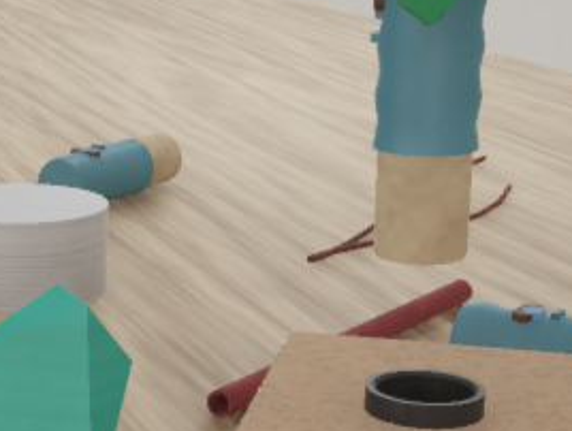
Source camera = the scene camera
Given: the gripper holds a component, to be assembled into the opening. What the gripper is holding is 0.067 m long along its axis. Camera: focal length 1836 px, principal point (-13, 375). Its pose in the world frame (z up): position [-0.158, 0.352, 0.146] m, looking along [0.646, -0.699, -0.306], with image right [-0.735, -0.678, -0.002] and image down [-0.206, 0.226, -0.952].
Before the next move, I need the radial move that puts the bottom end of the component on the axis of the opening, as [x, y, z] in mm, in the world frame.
[-5.6, 3.9, 0.0]
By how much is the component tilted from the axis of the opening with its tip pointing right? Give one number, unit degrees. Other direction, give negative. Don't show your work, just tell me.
1
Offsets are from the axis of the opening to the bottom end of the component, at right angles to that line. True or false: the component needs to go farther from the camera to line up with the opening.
False
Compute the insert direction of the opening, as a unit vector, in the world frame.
[0.00, 0.00, -1.00]
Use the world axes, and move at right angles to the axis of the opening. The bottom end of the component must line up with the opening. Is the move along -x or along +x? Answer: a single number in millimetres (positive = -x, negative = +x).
5.6
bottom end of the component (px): (419, 254)
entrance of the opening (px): (425, 386)
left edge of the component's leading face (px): (375, 253)
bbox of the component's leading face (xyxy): [375, 244, 464, 265]
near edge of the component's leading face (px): (418, 265)
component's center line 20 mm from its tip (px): (424, 156)
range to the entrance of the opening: 38.4 cm
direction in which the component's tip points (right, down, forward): [0.02, 0.95, 0.30]
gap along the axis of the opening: 25.9 mm
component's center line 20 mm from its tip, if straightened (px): (426, 157)
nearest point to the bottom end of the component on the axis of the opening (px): (434, 262)
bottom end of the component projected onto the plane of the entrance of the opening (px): (410, 376)
